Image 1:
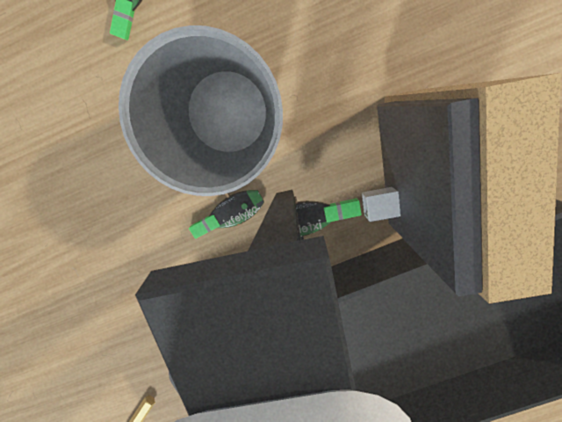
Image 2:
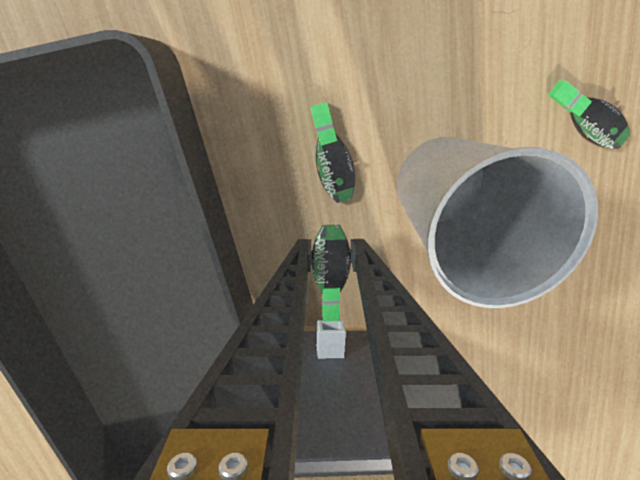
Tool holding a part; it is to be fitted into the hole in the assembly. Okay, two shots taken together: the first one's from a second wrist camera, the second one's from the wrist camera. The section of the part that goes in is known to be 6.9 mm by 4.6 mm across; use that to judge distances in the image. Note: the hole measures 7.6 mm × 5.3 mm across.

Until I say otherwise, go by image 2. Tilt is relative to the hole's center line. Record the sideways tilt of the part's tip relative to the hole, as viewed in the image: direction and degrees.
Right, 3°

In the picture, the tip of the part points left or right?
right

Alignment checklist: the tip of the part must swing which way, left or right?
left

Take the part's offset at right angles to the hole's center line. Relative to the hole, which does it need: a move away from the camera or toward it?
toward

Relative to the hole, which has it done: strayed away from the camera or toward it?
away
